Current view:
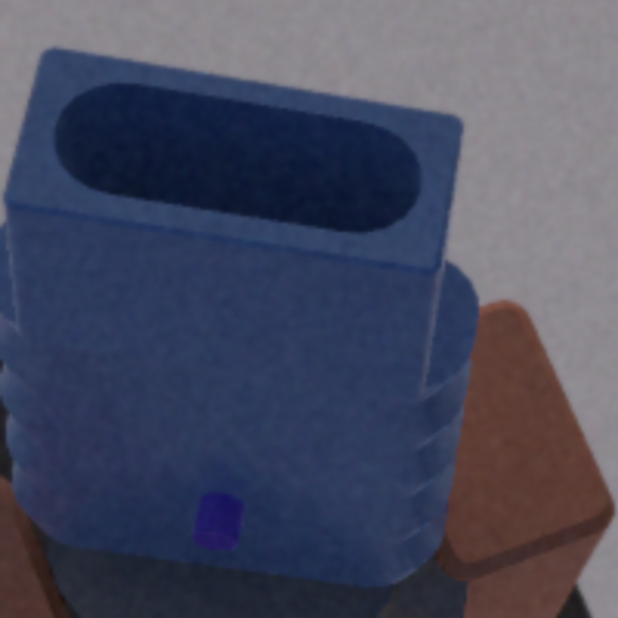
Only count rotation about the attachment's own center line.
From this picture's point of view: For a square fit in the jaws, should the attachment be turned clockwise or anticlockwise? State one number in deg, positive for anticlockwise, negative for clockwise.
31
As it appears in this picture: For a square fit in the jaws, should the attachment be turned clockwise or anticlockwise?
Anticlockwise
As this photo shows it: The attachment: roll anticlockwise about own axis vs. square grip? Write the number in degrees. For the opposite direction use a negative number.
-31
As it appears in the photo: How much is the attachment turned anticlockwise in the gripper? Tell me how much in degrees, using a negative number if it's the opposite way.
-31
